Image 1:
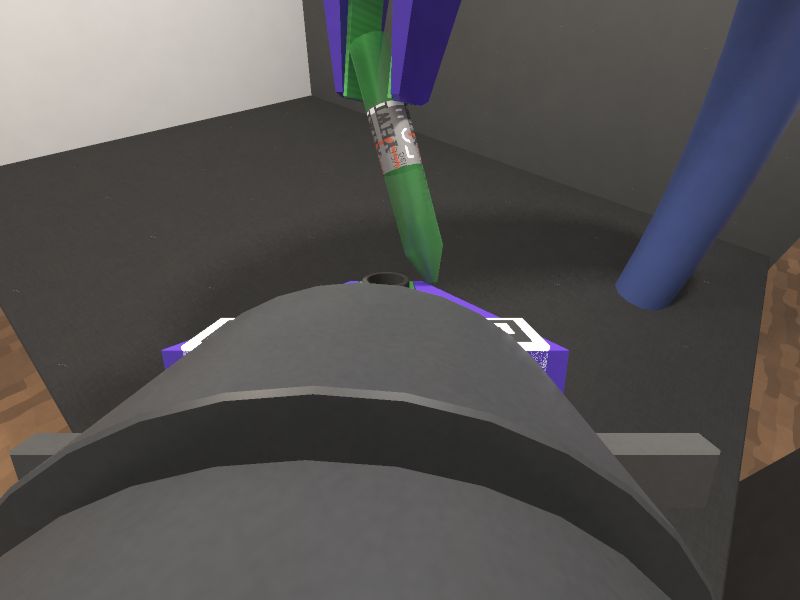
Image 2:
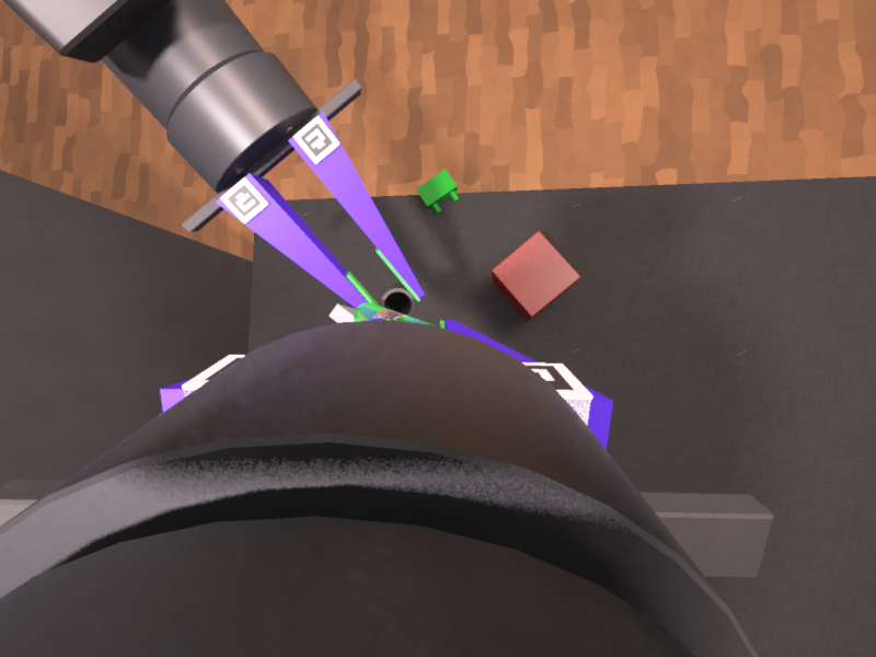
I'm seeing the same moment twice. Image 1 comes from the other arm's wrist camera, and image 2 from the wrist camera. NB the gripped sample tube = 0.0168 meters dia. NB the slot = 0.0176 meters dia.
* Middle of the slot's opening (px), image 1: (385, 279)
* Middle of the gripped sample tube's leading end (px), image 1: (432, 282)
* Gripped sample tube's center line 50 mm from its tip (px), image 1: (402, 168)
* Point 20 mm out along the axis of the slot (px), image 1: (385, 237)
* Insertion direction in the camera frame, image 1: [0.00, 0.93, 0.38]
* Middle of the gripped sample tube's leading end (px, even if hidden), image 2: (360, 313)
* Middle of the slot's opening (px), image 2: (398, 305)
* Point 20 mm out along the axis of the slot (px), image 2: (398, 309)
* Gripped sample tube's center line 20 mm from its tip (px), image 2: (369, 317)
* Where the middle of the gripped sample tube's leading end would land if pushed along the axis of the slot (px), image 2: (360, 313)
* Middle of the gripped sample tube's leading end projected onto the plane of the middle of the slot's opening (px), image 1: (432, 287)

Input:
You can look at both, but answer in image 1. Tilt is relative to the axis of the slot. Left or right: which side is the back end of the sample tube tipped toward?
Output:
Left

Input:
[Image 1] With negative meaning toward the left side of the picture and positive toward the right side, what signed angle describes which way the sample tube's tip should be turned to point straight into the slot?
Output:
-16°

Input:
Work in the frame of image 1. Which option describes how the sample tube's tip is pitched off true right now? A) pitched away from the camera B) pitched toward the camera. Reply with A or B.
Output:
B

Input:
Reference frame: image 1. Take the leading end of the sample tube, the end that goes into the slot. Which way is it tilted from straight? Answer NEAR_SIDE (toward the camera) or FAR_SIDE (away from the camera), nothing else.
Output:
NEAR_SIDE

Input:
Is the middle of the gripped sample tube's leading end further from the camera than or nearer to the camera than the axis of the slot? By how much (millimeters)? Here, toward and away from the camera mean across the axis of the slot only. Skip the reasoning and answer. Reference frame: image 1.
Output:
Nearer, 11 mm

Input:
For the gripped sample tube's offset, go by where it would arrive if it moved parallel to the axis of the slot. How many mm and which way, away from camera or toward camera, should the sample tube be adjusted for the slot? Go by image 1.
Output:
11 mm away from the camera.

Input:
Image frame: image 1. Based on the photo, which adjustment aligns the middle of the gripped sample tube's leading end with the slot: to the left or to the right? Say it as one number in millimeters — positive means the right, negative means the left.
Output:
-21

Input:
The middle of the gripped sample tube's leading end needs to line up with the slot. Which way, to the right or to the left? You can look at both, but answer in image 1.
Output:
Left
